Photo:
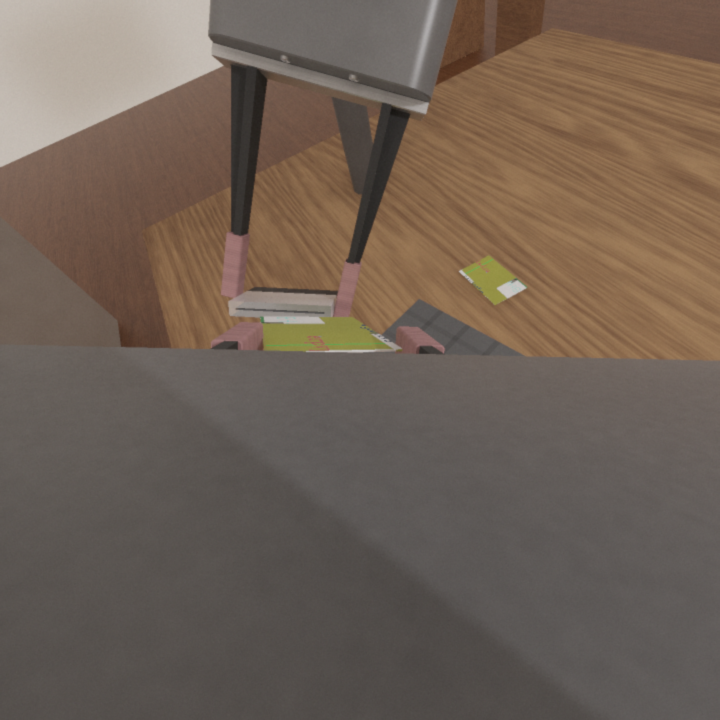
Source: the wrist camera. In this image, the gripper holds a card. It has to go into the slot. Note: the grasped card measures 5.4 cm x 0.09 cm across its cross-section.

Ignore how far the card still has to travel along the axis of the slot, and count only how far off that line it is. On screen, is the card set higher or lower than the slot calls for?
lower

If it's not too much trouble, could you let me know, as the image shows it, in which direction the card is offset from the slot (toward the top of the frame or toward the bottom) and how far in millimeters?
Toward the bottom of the frame, 2.0 mm

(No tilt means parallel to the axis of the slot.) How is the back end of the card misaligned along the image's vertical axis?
Tilted up

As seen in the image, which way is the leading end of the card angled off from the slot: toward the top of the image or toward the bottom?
bottom

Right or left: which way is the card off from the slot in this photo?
It's off to the right.

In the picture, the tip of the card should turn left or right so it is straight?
right

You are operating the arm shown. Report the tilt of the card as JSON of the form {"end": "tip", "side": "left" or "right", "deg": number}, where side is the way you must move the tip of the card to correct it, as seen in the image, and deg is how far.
{"end": "tip", "side": "right", "deg": 16.8}

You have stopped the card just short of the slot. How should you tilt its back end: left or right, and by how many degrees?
Left, 16.8°
